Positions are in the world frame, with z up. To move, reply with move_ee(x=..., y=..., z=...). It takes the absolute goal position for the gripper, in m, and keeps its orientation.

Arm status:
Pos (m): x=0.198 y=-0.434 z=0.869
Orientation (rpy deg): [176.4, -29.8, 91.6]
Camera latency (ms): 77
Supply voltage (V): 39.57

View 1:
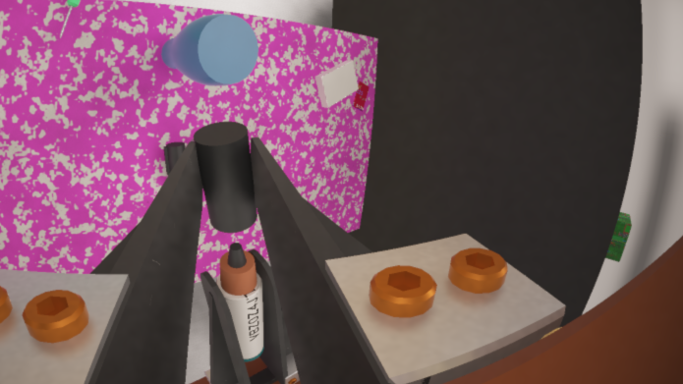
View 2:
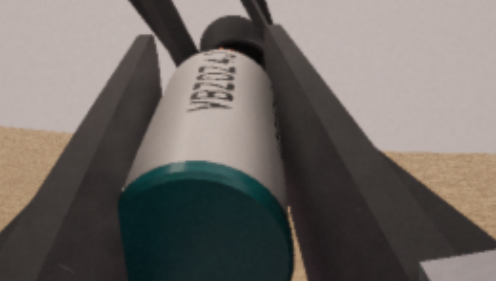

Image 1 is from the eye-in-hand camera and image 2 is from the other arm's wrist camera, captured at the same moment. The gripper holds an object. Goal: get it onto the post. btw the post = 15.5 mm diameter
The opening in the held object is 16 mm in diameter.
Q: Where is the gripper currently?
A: x=0.198 y=-0.434 z=0.869
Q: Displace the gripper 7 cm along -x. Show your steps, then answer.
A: Now at x=0.198 y=-0.434 z=0.869
Move by x=-0.070 y=0.000 z=0.000
x: 0.198 - 0.070 = 0.128
y: -0.434 + 0.000 = -0.434
z: 0.869 + 0.000 = 0.869
Answer: move_ee(x=0.128, y=-0.434, z=0.869)
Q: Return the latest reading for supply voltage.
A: 39.57 V
